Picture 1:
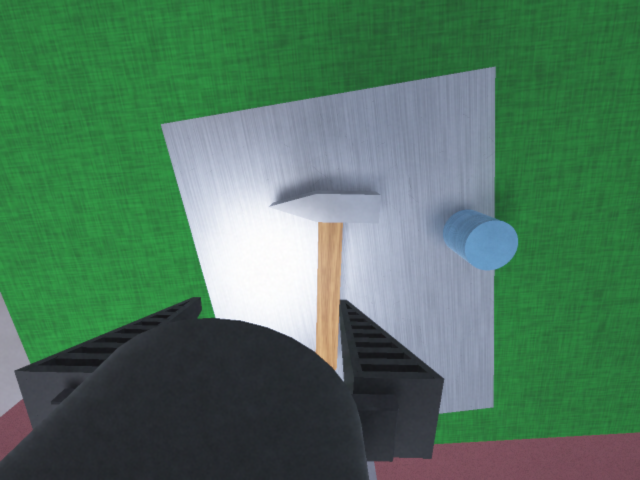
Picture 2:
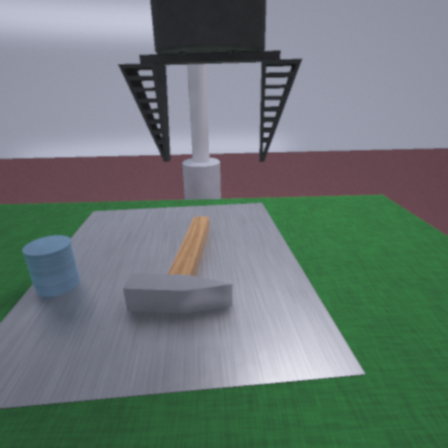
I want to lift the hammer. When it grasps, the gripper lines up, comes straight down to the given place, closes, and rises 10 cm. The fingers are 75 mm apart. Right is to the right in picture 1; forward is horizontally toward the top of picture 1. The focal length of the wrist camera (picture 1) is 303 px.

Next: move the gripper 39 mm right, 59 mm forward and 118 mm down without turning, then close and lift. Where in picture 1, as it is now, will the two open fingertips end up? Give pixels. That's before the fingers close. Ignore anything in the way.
[290, 176] and [377, 177]

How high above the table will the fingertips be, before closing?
2 mm

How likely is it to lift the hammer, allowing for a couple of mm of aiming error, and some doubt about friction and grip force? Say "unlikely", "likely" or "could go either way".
unlikely

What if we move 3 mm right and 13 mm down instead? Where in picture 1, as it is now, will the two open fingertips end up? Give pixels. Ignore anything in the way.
[214, 293] and [343, 295]

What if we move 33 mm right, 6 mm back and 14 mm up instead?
[257, 327] and [406, 330]

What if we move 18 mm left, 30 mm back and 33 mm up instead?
[142, 394] and [302, 397]

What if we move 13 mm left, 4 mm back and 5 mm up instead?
[174, 315] and [315, 318]
